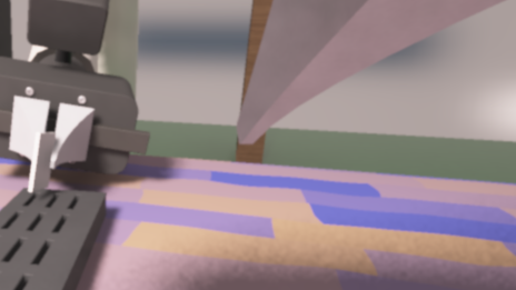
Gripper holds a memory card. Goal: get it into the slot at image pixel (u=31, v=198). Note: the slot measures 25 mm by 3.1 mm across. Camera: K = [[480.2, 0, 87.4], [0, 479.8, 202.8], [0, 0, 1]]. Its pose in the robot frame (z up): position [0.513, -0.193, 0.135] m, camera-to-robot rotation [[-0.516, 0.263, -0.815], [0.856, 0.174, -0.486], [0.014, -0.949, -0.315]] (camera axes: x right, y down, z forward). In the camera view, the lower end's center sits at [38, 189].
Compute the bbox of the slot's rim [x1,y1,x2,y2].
[22, 192, 40, 205]

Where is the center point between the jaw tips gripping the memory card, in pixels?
[44, 163]

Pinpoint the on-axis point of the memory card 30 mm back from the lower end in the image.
[46, 136]

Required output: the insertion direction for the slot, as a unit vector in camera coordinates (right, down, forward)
[-0.01, 0.95, 0.31]

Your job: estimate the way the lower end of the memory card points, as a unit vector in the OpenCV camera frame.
[-0.16, 0.97, 0.18]

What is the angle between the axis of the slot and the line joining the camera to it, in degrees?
72°

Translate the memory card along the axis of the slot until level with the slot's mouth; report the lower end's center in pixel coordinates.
[38, 196]

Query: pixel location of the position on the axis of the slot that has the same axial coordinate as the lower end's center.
[31, 191]

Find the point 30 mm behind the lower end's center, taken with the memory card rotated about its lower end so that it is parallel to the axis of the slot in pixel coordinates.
[37, 136]

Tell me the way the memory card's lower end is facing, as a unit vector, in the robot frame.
[0.19, -0.05, -0.98]

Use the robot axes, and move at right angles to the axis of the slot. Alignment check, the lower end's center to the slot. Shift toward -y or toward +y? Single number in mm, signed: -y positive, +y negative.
1.3

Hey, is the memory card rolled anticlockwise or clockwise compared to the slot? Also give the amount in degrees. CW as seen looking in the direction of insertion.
Clockwise, 8°

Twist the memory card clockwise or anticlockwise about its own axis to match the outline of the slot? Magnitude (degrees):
Anticlockwise, 8°

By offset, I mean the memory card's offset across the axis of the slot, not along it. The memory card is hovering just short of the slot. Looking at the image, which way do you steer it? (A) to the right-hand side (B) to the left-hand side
B

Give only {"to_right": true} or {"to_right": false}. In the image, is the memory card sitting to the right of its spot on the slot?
{"to_right": true}

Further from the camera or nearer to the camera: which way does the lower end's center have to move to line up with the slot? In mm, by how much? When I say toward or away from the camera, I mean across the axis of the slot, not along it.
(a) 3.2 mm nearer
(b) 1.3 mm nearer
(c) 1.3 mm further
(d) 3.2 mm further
a

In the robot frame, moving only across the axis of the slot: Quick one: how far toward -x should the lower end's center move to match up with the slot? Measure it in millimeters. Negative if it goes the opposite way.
-5.1

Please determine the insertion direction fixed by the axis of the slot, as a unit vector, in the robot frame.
[0.00, 0.00, -1.00]

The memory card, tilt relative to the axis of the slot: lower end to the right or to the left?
Left

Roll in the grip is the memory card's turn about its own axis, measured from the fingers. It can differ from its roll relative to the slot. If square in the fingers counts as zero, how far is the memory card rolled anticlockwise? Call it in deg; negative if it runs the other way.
-20

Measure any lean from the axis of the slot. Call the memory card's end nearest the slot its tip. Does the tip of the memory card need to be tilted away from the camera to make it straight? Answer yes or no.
yes

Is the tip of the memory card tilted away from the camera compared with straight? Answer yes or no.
no
